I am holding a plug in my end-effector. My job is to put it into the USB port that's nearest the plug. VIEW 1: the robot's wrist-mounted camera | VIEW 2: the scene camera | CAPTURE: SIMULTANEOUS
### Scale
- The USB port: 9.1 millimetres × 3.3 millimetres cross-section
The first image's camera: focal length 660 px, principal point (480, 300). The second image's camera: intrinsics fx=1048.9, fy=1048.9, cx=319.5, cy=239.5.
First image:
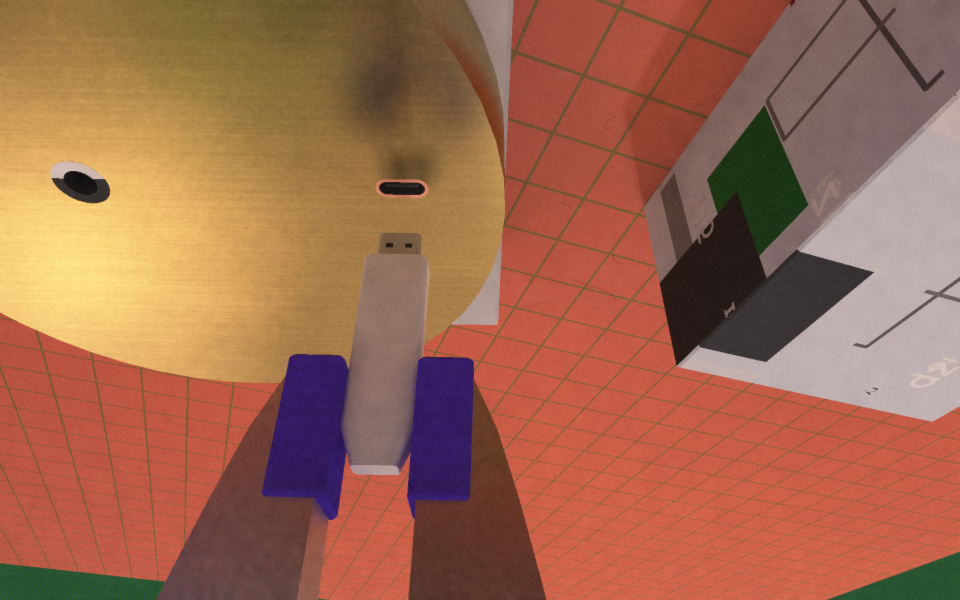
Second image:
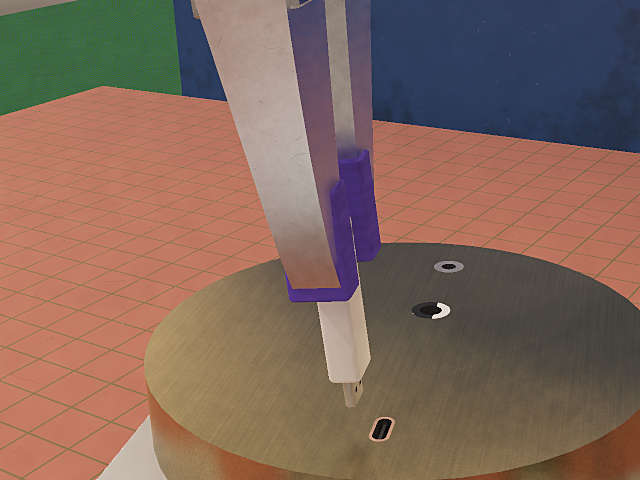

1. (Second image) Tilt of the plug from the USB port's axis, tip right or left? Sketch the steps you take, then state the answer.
Tip at (354, 398)
20 mm back along its center line: (342, 317)
If it were straight, that would be at (351, 318)
The difference has a component of 8.7 px left
At about 4.6 px/mm, that's 8.7 / 4.6 = 1.9 mm
Its rear end leans asin(1.9 / 20) = 5° that way, so its tip points right
Answer: Right
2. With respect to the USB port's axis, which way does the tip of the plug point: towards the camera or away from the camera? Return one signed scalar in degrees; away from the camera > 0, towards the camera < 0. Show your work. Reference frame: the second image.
Tip at (354, 398)
20 mm back along its center line: (342, 317)
If it were straight, that would be at (351, 318)
The difference has a component of 1.1 px away from the camera
At about 1.99 px/mm, that's 1.1 / 1.99 = 0.6 mm
Its rear end leans asin(0.6 / 20) = 2° that way, so its tip points towards the camera
Answer: -2
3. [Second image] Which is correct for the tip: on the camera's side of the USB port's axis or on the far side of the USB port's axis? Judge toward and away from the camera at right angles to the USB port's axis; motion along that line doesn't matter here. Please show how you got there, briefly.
The second image: tip at (354, 398), USB port at (382, 429)
The first image: tip at (401, 236), USB port at (402, 188)
Let g be the gap along the axis, d the offset away from the second image's camera, and s the offset to the right in the second image
s ≈ -5.9 mm
In the second image it looks 6.8 mm out along the axis: 0.85 g + 0.52 d + 0.01 s = 6.8
In the first image it looks 1.1 mm across the axis (right is positive): -0.91 d - 0.42 s = 1.1
Solving: g = 7.1 mm, d = 1.5 mm
Answer: Far side
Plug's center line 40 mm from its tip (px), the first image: (380, 426)
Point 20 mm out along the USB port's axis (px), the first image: (391, 263)
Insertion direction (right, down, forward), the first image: [0.02, -0.77, 0.63]
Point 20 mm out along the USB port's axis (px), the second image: (379, 349)
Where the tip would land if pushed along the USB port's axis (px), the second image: (355, 426)
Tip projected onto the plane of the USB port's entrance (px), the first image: (404, 211)
